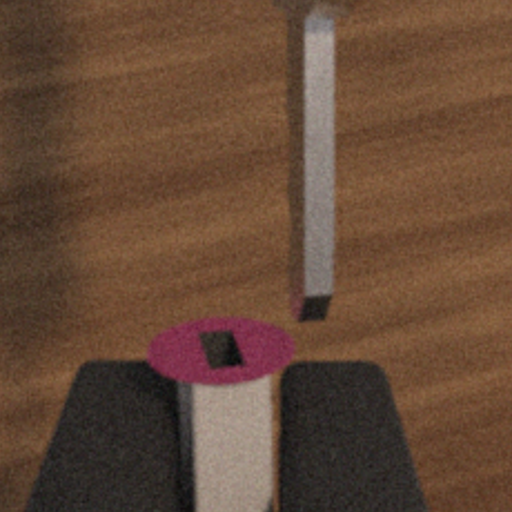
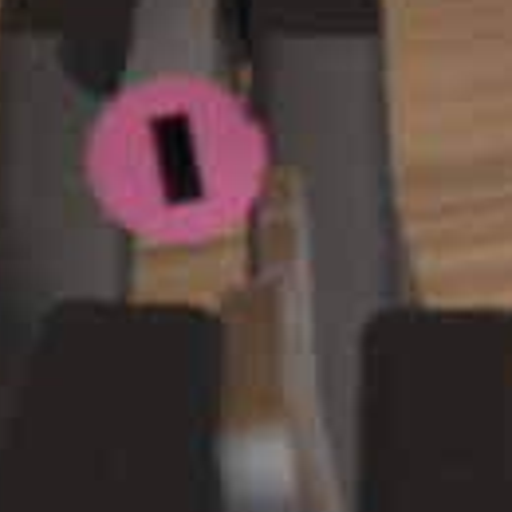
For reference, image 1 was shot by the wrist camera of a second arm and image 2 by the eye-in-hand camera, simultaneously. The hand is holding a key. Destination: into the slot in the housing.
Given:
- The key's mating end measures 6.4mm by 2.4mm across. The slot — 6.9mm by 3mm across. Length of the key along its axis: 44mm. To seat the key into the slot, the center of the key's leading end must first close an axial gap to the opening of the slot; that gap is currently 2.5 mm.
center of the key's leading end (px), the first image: x=308, y=317
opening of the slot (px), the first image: x=221, y=349
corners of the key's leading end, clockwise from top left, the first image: x=291, y=314, x=318, y=311, x=325, y=320, x=297, y=322
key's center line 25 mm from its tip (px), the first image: x=308, y=16
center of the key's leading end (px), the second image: x=280, y=178
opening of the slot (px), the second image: x=176, y=158
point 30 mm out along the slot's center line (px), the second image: x=143, y=432
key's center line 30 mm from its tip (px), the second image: x=286, y=446
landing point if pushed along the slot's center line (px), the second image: x=281, y=159
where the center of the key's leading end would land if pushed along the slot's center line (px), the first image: x=308, y=346
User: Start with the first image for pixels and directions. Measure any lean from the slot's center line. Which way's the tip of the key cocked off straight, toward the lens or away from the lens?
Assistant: Toward
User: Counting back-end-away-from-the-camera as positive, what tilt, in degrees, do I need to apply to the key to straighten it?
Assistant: -2 degrees
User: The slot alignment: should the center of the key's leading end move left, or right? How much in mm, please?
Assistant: left, 7.3 mm
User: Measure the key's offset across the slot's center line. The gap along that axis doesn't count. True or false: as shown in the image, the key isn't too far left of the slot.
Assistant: True
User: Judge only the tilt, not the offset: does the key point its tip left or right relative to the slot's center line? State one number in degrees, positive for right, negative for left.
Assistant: -1
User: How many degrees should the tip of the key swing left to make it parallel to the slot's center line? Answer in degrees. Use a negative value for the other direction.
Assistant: -1
